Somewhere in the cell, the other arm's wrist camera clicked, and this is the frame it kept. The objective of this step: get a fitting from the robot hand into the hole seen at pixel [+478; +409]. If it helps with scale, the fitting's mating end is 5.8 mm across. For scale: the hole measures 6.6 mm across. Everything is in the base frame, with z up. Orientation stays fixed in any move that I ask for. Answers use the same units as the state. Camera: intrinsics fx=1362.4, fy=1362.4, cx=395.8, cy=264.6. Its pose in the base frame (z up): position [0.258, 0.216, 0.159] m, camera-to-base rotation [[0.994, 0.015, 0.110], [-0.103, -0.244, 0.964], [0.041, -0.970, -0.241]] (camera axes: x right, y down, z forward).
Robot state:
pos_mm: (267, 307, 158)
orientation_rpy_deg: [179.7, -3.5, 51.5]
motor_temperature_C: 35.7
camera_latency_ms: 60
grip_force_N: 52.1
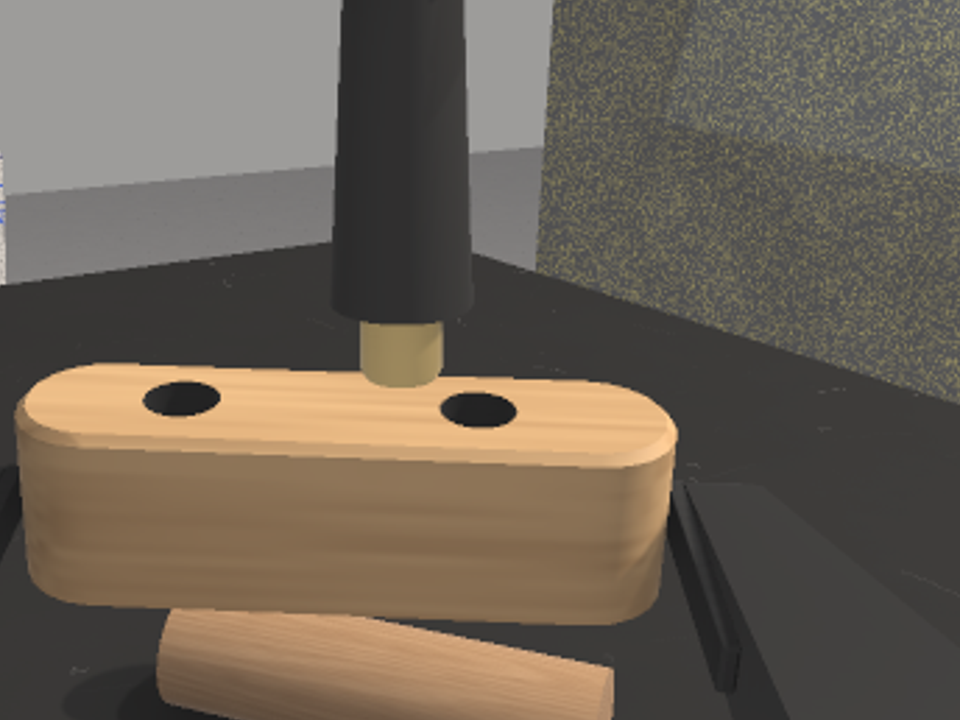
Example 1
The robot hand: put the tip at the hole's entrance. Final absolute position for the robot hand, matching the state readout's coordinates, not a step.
(276, 324, 149)
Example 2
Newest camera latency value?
60 ms
